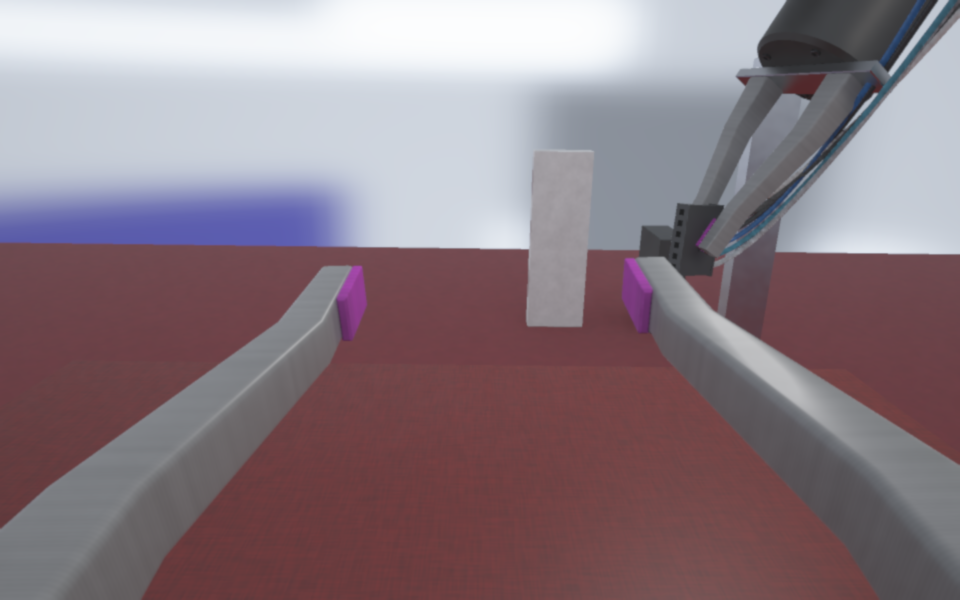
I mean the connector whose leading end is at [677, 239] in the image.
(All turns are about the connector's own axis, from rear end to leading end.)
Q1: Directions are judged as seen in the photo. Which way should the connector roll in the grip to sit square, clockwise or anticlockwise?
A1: Clockwise
